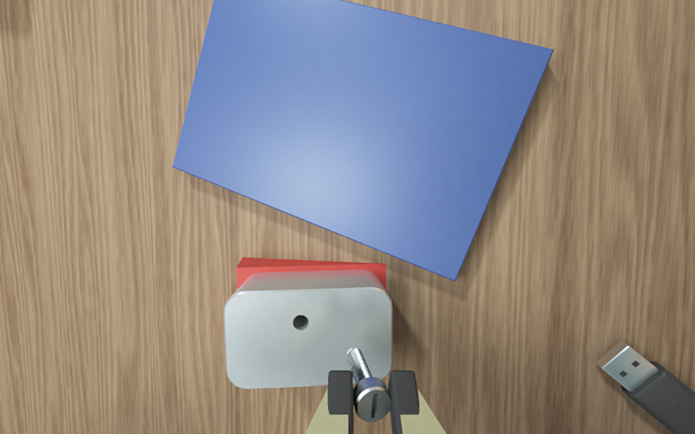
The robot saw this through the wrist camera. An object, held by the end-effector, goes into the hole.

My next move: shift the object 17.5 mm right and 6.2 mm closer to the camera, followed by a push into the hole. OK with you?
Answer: No. That move goes the wrong way. Swing the object's tail end 8 deg left and 3 deg closer to the camera, pivoting on its tip. Move the object 17.5 mm left and 6.2 mm closer to the camera. Then slide it straight in.
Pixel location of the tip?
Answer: (354, 354)
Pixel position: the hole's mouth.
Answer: (300, 322)
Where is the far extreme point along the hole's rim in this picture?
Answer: (300, 330)
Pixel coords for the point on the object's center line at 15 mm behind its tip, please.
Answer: (366, 385)
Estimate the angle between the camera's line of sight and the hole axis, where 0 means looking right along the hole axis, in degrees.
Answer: 23
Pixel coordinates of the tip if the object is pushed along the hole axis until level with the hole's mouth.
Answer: (351, 338)
